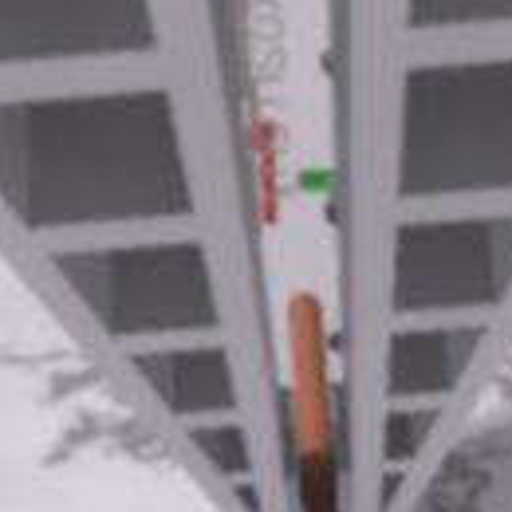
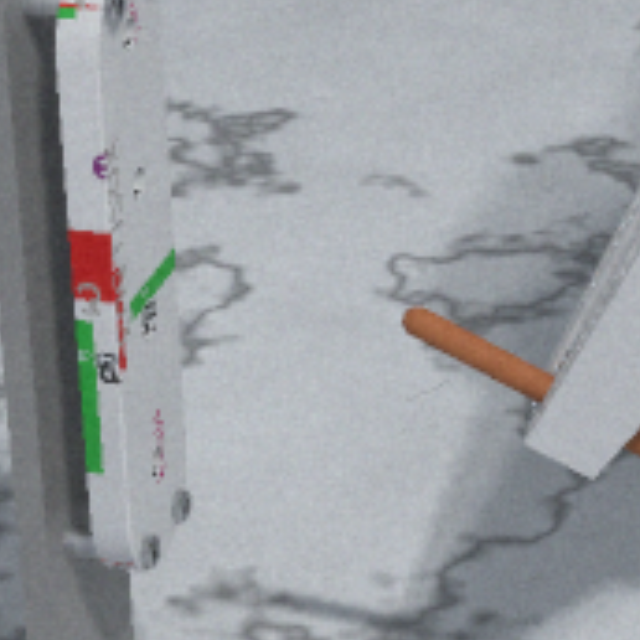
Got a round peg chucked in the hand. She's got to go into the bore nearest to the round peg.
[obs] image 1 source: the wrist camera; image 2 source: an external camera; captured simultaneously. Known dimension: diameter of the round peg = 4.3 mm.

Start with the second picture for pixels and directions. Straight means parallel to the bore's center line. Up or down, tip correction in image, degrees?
Down 21°
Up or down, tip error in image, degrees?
Up 21°
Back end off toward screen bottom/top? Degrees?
Toward screen bottom, 21°
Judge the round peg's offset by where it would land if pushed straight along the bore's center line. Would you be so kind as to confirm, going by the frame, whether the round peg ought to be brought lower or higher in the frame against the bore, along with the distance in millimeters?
Lower, 5 mm
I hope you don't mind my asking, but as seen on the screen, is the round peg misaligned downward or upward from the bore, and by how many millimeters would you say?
Upward, 5 mm
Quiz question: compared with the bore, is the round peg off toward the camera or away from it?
Toward it
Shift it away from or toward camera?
Away
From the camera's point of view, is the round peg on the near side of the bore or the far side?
The near side.
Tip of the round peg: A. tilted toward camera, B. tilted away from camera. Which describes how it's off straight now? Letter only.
A
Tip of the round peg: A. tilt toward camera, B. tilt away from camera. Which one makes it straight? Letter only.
B
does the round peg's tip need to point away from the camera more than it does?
yes
